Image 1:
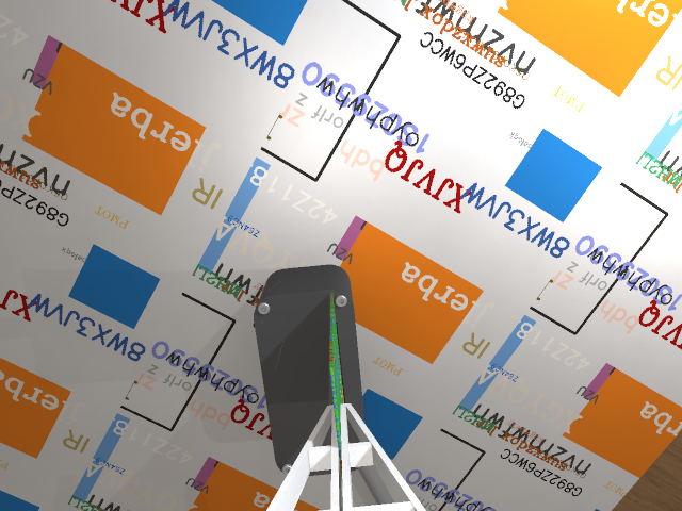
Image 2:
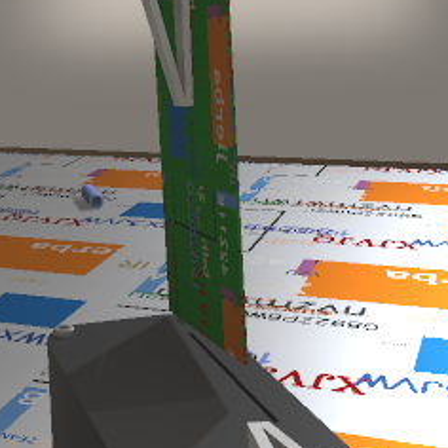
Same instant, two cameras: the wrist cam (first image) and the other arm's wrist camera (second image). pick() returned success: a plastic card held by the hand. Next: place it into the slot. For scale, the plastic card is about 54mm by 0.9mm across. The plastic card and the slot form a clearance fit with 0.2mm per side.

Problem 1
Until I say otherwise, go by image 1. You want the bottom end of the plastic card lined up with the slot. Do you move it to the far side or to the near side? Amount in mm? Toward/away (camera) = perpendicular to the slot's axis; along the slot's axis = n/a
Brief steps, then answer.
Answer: Image 1: leading end at (337, 350), slot at (341, 375)
Image 2: leading end at (204, 335), slot at (228, 372)
Let g be the gap along the axis, d the offset away from image 1's camera, and s the offset to the right in image 1
s ≈ -1.2 mm
In image 1 it looks -11.5 mm out along the axis: 0.48 g + 0.88 d = -11.5
In image 2 it looks 8.9 mm out along the axis: 0.92 g - 0.37 d + 0.12 s = 8.9
Solving: g = 3.8 mm, d = -15.1 mm
=> 15.1 mm to the far side
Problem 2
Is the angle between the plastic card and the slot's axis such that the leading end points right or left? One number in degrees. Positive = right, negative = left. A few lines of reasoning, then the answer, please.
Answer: Leading end at (337, 350)
50 mm back along its center line: (339, 400)
If it were straight, that would be at (340, 412)
The difference has a component of 0.3 px left
At about 2.83 px/mm, that's 0.3 / 2.83 = 0.1 mm
Its back end leans asin(0.1 / 50) = 0° that way
=> 0
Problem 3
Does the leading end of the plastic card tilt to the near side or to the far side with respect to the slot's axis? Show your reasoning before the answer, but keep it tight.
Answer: If it were straight, the plastic card would be seen about 26° from end-on
It's seen about 20° from end-on
Its back end leans 26 - 20 = 6° to the near side, so its leading end points to the far side
=> far side
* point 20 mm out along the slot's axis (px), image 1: (342, 399)
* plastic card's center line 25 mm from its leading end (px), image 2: (199, 235)
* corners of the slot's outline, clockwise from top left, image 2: (189, 334), (193, 334), (277, 419), (272, 420)
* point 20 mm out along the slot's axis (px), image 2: (227, 290)
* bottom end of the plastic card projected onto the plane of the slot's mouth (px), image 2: (205, 349)
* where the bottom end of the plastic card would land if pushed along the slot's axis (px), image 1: (337, 346)
